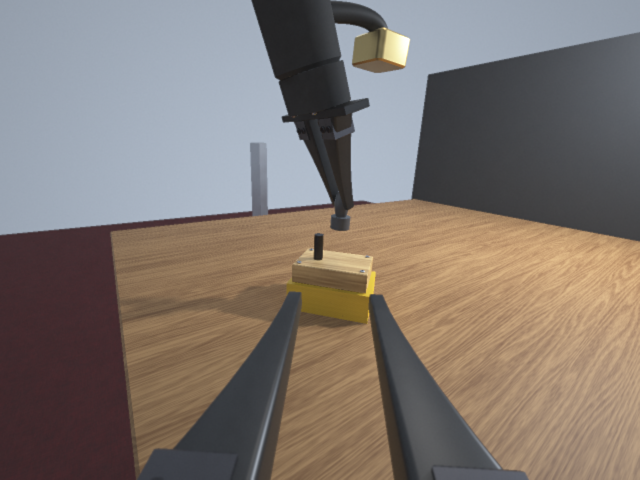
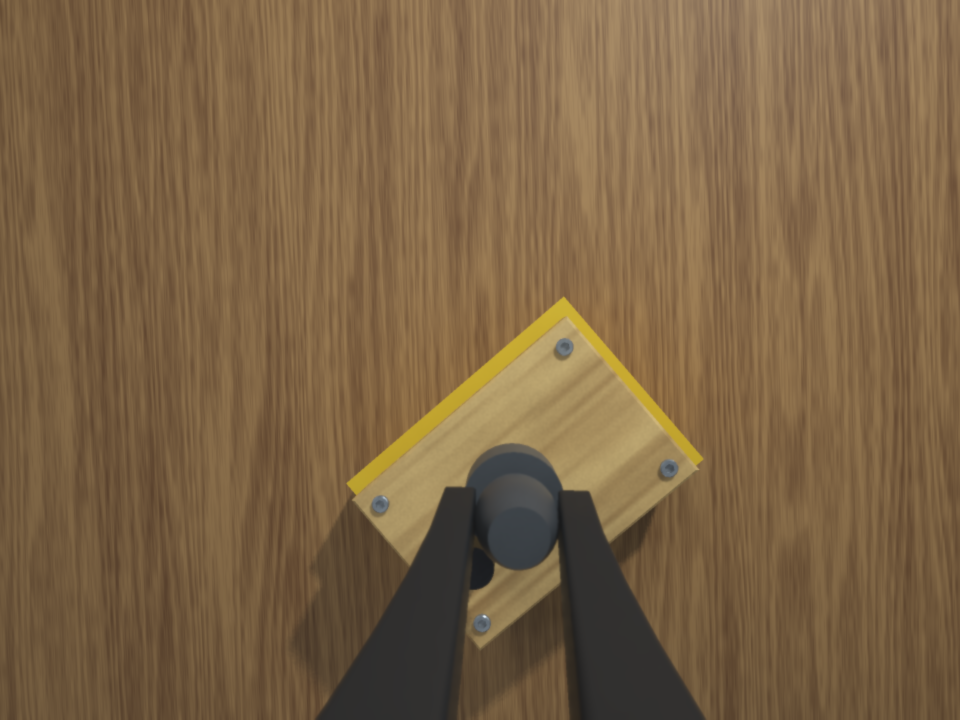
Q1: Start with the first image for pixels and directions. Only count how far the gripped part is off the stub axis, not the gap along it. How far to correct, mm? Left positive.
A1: 20.2 mm
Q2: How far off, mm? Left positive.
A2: -20.2 mm
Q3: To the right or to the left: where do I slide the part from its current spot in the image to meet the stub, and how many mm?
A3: To the left, 20.2 mm
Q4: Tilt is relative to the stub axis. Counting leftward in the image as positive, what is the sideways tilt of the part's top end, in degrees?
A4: -2°
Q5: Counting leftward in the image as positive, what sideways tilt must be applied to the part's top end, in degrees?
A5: 2°
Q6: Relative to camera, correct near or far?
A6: Near
